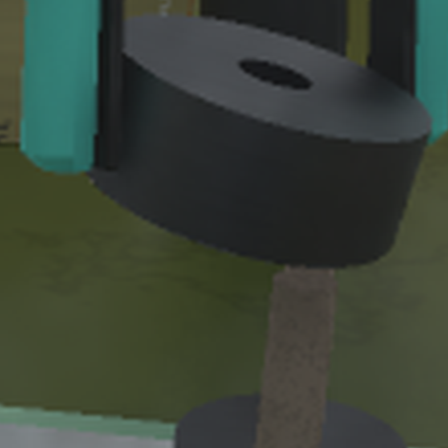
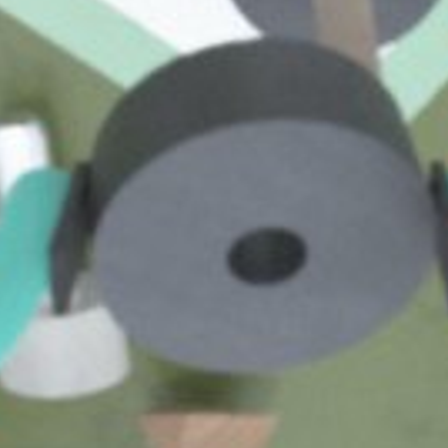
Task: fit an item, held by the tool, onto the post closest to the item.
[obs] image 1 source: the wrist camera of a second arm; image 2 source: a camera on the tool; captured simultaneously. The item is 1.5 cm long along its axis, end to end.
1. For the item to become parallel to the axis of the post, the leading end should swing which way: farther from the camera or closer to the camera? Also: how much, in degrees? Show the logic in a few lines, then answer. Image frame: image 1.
Leading end at (237, 194)
10 mm back along its center line: (262, 116)
If it were straight, that would be at (246, 111)
The difference has a component of 1.1 px closer to the camera
At about 2.0 px/mm, that's 1.1 / 2.0 = 0.6 mm
Its tail end leans asin(0.6 / 10) = 3° that way, so its leading end points farther from the camera
Answer: closer, 3°

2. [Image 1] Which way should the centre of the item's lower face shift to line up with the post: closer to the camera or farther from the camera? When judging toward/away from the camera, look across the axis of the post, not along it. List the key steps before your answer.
Image 1: leading end at (237, 194), post at (306, 280)
Image 2: leading end at (251, 167), post at (354, 98)
Let g be the gap along the axis, d the offset away from image 1's camera, and s the offset to the right in image 1
s ≈ -9.3 mm
In image 1 it looks 9.0 mm out along the axis: 0.95 g + 0.32 d + 0.01 s = 9.0
In image 2 it looks 6.7 mm out along the axis: 0.49 g - 0.63 d + 0.6 s = 6.7
Solving: g = 12.8 mm, d = -9.5 mm
Answer: farther

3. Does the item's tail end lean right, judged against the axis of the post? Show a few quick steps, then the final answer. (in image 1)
Leading end at (237, 194)
10 mm back along its center line: (262, 116)
If it were straight, that would be at (246, 111)
The difference has a component of 16.1 px right
At about 8.52 px/mm, that's 16.1 / 8.52 = 1.9 mm
Its tail end leans asin(1.9 / 10) = 11° that way, so its leading end points left
Answer: yes

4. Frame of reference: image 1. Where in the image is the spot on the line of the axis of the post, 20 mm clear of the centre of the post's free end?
(323, 123)

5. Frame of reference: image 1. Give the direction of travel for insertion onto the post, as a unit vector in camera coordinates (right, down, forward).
[-0.11, 0.99, 0.09]

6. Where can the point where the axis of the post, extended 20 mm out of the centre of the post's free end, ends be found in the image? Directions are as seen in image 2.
(365, 182)

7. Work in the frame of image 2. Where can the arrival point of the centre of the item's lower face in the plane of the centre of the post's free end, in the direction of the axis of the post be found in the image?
(252, 115)

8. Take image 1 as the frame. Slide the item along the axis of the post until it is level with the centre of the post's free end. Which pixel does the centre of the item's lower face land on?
(226, 299)

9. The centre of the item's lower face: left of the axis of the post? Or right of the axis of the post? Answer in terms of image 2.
left

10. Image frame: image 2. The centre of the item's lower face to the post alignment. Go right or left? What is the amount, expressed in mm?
right, 13.3 mm

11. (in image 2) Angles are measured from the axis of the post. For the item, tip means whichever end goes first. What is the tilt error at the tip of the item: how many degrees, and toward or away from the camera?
9° toward the camera

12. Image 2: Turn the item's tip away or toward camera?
away

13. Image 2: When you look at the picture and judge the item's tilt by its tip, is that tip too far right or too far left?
The tip is too far left.

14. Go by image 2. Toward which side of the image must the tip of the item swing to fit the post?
Right
